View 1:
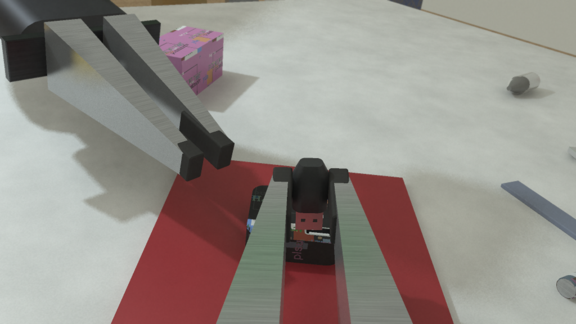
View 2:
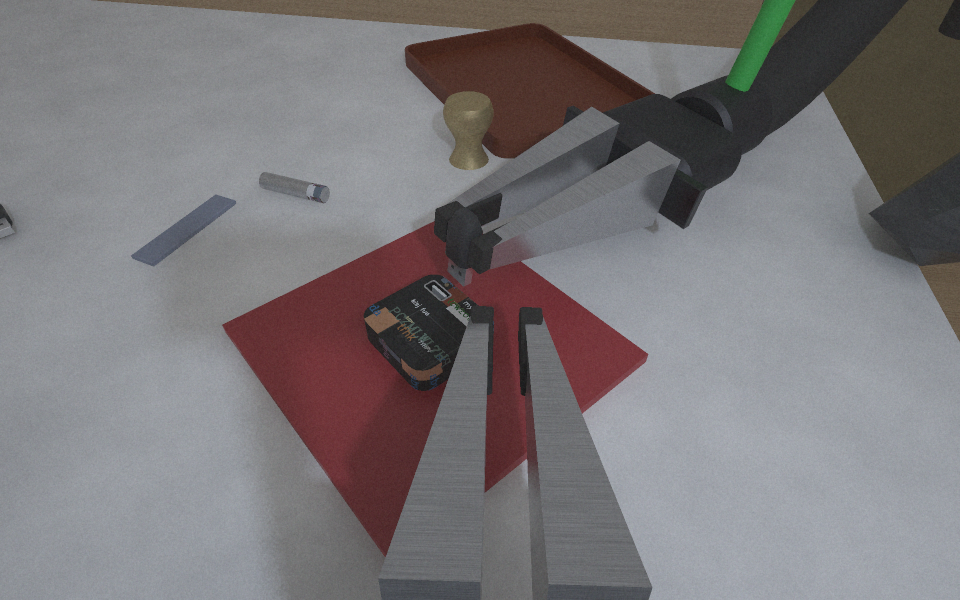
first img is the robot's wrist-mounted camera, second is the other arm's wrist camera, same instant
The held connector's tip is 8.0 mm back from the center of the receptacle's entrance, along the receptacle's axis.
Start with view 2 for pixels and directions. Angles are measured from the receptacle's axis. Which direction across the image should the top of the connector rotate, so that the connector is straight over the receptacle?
Left

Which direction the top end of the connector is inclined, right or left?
It is inclined to the right.

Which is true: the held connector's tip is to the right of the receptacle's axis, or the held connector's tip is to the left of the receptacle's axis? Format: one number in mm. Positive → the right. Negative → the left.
10.1

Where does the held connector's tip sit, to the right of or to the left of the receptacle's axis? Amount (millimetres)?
right, 10.1 mm
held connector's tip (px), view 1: (308, 226)
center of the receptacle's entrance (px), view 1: (319, 231)
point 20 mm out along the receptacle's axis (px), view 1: (325, 196)
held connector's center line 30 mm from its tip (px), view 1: (310, 172)
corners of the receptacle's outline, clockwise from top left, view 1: (306, 226), (332, 229), (332, 235), (306, 233)
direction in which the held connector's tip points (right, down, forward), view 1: [-0.01, 0.83, 0.55]
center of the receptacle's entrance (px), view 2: (437, 290)
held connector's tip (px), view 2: (459, 277)
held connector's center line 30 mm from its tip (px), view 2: (465, 225)
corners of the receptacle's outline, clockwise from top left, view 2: (425, 285), (433, 280), (450, 295), (441, 300)
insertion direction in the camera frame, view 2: [0.00, 0.71, 0.70]
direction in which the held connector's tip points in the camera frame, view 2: [-0.12, 0.68, 0.72]
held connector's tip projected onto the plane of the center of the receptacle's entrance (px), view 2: (459, 289)
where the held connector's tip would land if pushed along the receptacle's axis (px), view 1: (306, 240)
